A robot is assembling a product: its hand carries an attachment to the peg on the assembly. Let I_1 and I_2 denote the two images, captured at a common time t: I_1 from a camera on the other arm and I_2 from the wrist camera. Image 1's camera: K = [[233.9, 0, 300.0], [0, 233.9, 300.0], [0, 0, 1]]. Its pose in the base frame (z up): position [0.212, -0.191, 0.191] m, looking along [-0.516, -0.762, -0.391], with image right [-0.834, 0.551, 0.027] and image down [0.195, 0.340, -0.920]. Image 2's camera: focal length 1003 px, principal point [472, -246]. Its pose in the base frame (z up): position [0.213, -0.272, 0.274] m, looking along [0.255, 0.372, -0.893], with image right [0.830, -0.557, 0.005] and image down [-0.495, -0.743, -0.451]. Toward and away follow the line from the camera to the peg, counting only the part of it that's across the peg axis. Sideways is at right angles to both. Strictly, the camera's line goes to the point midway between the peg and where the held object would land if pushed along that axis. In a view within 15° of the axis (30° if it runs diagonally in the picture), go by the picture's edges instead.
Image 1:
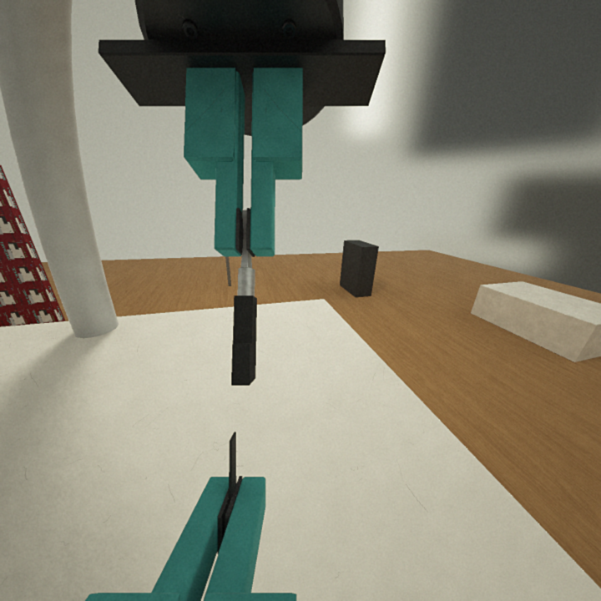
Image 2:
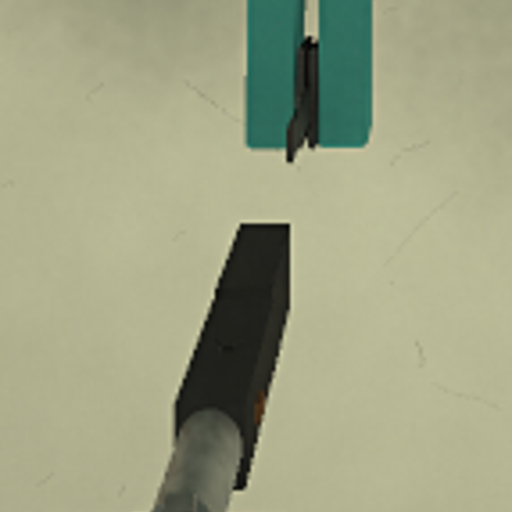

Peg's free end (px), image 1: [232, 435]
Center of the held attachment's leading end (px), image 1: [244, 382]
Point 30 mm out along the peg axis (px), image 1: [233, 341]
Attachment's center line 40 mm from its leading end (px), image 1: [246, 274]
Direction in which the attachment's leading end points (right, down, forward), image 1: [0.00, 0.99, -0.12]
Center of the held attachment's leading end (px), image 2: [265, 265]
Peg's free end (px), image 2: [290, 144]
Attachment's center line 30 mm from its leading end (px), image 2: [212, 437]
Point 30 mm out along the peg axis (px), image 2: [249, 237]
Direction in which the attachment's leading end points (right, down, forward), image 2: [-0.04, -0.05, 1.00]
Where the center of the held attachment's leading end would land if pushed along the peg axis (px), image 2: [281, 220]
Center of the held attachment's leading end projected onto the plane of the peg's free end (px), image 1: [243, 419]
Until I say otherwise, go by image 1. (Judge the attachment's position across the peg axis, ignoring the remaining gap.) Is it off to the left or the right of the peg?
right
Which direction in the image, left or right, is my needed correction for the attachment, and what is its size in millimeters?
Left, 3.6 mm
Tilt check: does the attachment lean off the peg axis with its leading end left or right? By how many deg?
Left, 1 deg
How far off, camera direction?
9.9 mm too far from the camera.
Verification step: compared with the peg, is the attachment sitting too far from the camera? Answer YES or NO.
YES
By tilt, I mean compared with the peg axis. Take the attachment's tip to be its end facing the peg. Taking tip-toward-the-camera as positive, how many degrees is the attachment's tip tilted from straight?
5 degrees
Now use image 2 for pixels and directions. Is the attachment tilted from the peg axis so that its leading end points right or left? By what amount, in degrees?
Left, 2 deg
